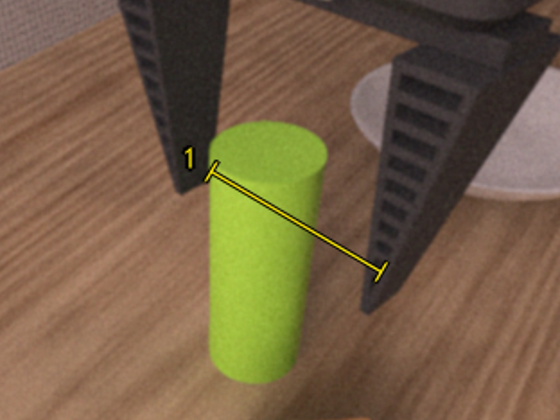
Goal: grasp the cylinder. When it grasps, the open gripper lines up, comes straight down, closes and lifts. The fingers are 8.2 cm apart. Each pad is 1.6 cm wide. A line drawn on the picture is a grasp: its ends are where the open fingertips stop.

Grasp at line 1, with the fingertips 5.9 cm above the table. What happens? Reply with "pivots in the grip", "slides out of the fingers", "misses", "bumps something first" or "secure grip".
secure grip
